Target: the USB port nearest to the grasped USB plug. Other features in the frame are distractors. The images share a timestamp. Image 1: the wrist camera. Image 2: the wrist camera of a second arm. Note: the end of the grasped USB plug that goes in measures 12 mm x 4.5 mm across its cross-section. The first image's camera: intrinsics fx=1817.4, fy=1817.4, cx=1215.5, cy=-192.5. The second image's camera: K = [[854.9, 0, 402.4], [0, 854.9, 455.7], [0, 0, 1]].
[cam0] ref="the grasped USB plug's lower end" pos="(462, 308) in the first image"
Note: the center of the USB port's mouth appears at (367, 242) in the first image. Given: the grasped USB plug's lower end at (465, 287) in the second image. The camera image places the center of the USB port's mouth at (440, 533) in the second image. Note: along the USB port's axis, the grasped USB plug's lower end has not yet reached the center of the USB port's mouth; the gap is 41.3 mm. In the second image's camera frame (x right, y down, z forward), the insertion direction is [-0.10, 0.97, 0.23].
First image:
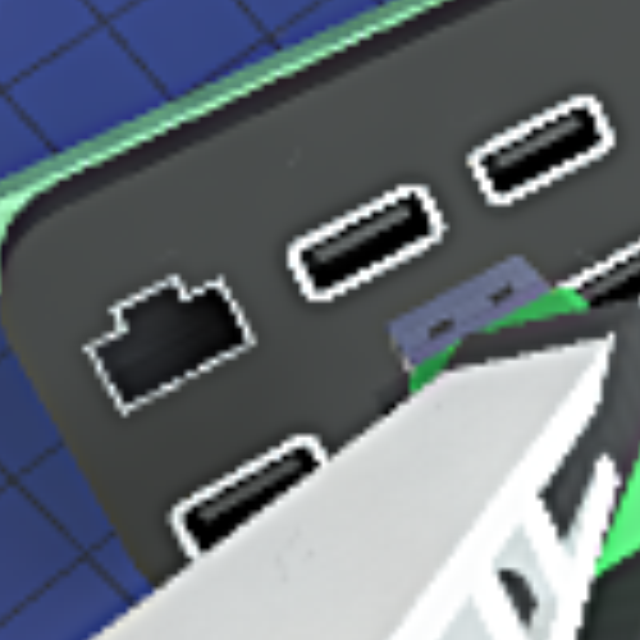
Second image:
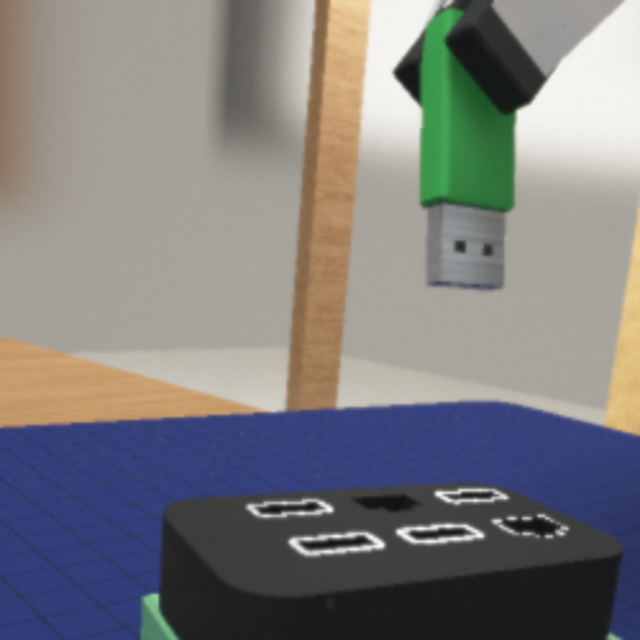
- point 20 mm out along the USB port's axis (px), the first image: (402, 279)
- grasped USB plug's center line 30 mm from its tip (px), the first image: (576, 453)
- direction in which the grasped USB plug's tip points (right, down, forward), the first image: [-0.61, -0.14, 0.78]
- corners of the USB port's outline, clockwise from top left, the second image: (400, 531), (462, 526), (479, 535), (417, 542)
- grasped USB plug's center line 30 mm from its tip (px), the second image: (469, 89)
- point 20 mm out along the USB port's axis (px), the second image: (454, 418)
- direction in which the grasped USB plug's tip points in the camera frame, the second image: [-0.02, 1.00, 0.08]
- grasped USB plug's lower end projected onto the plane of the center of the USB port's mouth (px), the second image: (435, 536)
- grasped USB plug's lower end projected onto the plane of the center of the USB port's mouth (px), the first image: (378, 225)

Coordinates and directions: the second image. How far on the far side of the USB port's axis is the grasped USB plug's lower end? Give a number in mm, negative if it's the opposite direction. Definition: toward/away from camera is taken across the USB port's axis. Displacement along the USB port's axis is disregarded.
-1.8

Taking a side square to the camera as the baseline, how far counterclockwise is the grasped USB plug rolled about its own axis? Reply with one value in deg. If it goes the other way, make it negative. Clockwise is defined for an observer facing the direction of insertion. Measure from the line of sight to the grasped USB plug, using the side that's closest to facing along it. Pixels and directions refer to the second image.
35

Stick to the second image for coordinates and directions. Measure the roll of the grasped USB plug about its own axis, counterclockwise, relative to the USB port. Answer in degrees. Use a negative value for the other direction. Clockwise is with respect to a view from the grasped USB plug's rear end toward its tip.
-1

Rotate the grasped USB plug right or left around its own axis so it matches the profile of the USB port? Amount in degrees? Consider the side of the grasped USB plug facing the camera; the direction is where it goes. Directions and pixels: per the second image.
right, 1°

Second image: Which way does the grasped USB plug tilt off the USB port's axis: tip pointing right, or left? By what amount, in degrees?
right, 6°

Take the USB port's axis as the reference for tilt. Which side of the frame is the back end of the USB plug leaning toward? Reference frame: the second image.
Left

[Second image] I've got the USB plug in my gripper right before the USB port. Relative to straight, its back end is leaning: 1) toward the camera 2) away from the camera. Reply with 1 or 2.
2

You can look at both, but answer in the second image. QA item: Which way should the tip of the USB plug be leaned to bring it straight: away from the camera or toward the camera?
The tip should be leaned 8° away from the camera.
